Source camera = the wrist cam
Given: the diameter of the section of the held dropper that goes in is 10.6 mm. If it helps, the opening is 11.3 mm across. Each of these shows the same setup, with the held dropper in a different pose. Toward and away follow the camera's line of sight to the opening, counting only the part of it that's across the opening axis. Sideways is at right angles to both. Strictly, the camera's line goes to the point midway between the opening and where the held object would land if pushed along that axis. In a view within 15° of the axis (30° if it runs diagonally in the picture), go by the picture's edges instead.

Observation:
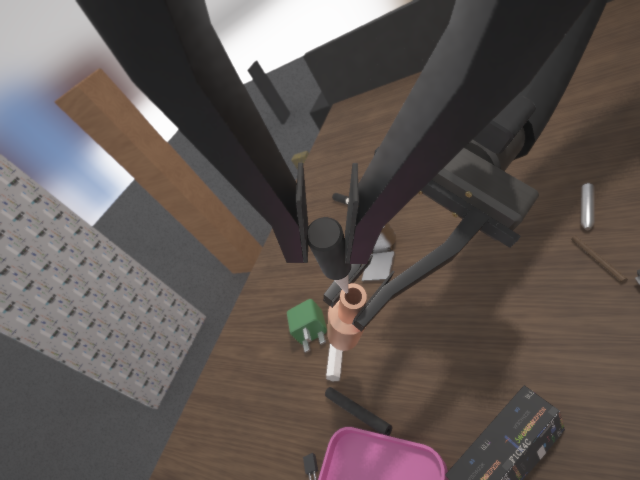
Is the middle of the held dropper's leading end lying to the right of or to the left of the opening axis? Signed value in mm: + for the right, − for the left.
-4.5
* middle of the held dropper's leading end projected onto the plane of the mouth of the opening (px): [344, 303]
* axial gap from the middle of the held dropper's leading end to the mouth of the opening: 27.8 mm

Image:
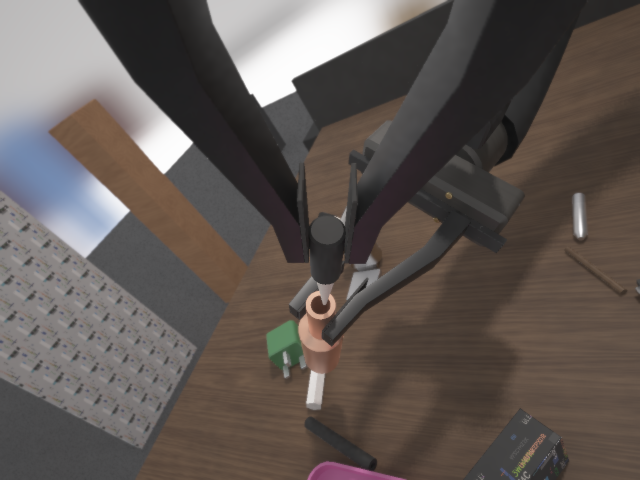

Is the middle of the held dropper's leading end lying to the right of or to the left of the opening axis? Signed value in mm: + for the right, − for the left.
+2.3
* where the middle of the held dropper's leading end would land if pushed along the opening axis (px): [324, 304]
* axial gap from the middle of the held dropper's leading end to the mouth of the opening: 2.8 mm

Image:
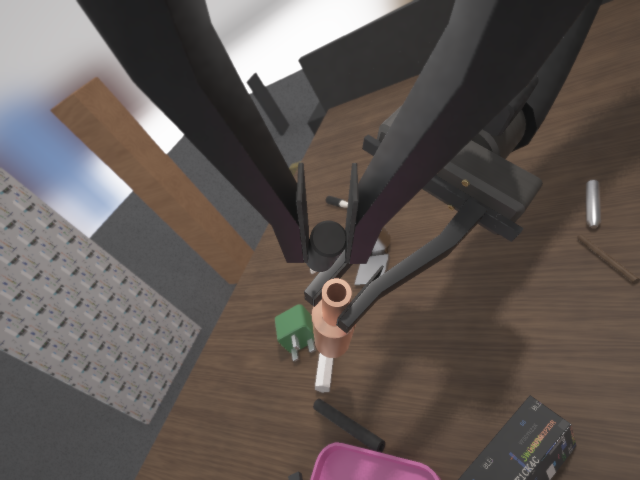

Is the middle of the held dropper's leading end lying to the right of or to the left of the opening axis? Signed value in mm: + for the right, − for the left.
-13.7
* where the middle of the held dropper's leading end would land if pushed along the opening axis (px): [312, 273]
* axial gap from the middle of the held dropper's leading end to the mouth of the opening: 2.2 mm

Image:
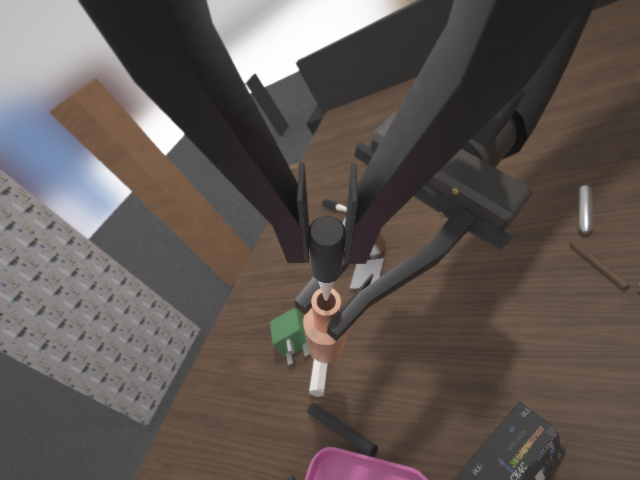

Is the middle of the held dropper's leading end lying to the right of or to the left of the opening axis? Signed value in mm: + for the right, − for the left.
0.0
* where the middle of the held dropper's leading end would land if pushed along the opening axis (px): [326, 301]
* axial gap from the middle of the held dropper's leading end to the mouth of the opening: 4.5 mm

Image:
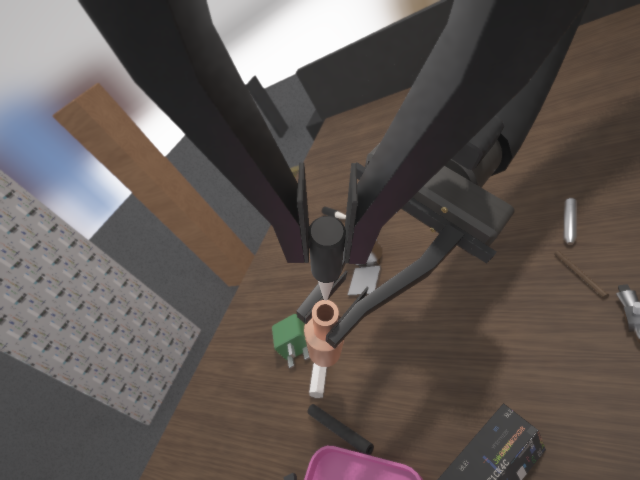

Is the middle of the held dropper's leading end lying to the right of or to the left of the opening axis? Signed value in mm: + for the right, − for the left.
+0.2
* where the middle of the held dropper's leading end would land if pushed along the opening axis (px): [325, 312]
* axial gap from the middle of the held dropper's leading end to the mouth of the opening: 28.6 mm

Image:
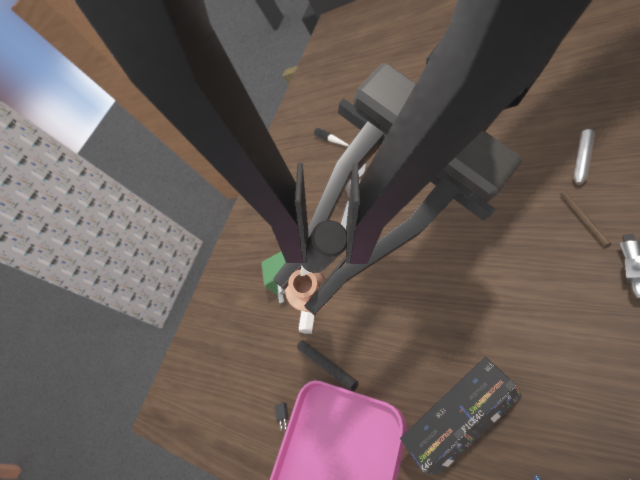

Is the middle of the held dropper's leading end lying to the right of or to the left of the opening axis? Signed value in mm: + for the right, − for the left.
+0.1
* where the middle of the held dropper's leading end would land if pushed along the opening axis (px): [302, 275]

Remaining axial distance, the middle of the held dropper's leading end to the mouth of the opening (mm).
Unclear when looking along the axis: about 0 to 21 mm. A look from the side would settle it.

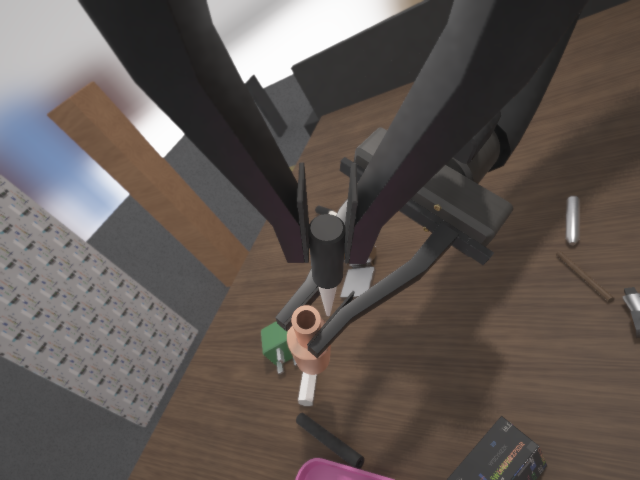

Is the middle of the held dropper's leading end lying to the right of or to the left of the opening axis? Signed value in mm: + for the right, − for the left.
+12.7
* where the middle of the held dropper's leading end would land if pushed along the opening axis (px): [328, 319]

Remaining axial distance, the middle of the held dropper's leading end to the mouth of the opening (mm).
Unclear when looking along the axis: about 2 to 25 mm. A look from the side would settle it.

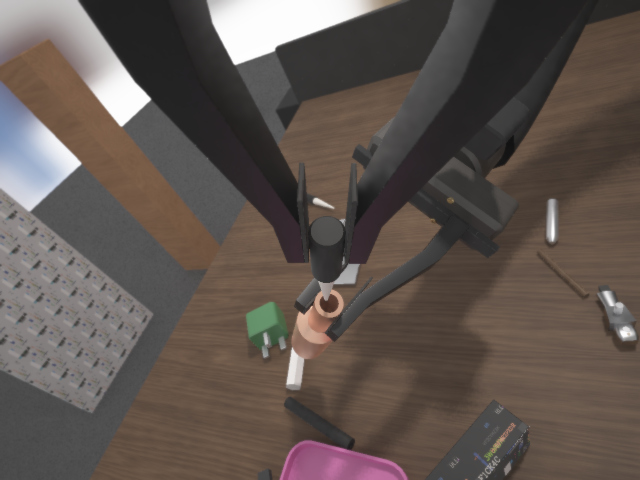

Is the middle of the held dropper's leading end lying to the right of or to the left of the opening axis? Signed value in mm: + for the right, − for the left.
-2.6
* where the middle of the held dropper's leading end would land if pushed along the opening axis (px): [324, 302]
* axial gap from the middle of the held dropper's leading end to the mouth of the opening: 7.1 mm
